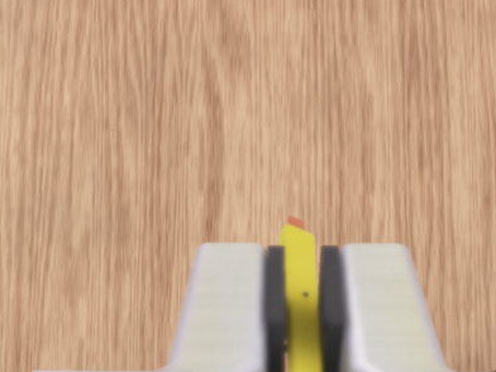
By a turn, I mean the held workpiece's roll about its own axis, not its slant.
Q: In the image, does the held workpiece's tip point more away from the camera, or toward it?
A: away

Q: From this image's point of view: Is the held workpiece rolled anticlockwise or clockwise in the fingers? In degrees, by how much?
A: clockwise, 23°

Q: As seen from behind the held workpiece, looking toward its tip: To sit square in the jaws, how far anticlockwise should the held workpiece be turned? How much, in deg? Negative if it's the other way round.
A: 23

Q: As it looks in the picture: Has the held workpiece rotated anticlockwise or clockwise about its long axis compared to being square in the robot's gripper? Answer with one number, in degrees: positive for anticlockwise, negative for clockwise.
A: -23

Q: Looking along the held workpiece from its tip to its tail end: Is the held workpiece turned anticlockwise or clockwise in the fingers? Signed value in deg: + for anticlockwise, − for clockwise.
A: 23
